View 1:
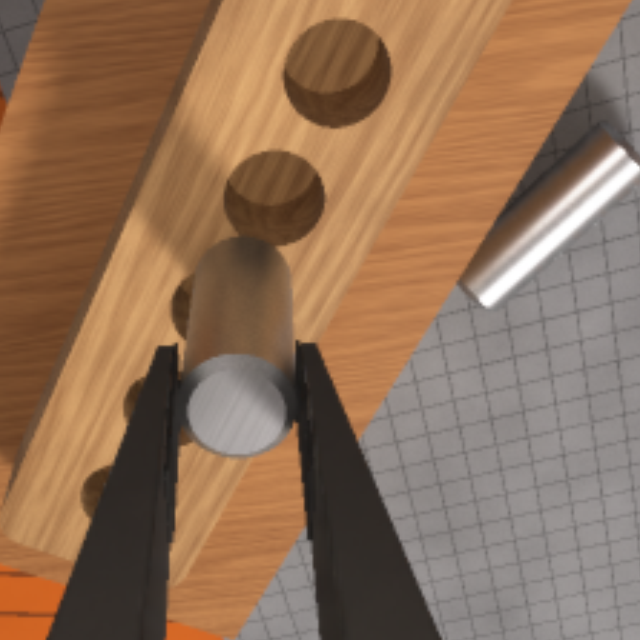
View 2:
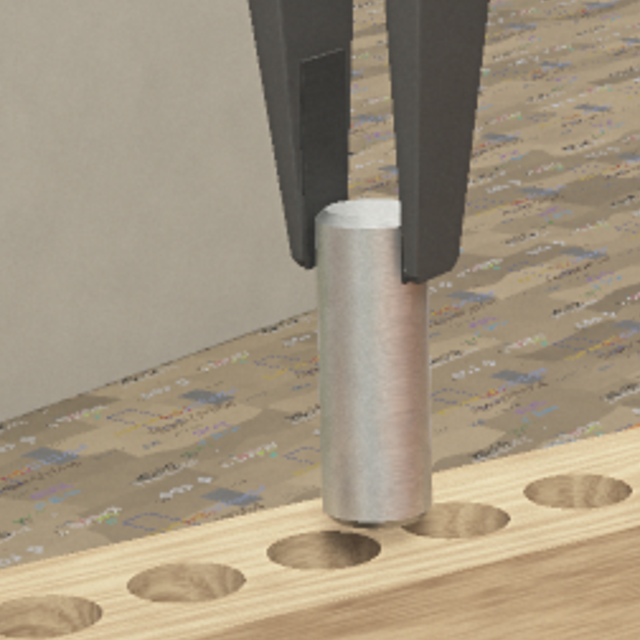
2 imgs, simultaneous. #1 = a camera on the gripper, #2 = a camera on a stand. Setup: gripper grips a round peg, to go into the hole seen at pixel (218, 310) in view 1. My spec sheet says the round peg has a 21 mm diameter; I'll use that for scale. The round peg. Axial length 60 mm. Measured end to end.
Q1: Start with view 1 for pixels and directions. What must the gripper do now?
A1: Swing the round peg's tail end 3 degrees farther from the camera, pivoting on its tip. Shift the round peg 5.5 mm left and 10.1 mm farther from the camera. Then guide it straight in.
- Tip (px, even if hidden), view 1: (243, 278)
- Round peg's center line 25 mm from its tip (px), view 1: (240, 327)
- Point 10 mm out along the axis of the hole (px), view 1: (218, 331)
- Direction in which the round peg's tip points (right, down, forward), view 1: [0.01, -0.52, 0.85]
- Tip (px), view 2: (377, 516)
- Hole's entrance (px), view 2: (323, 550)
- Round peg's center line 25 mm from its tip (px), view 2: (374, 388)
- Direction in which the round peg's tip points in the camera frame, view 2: [0.01, 0.99, 0.16]
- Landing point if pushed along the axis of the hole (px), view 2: (378, 539)
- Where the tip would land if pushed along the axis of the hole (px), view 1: (242, 269)
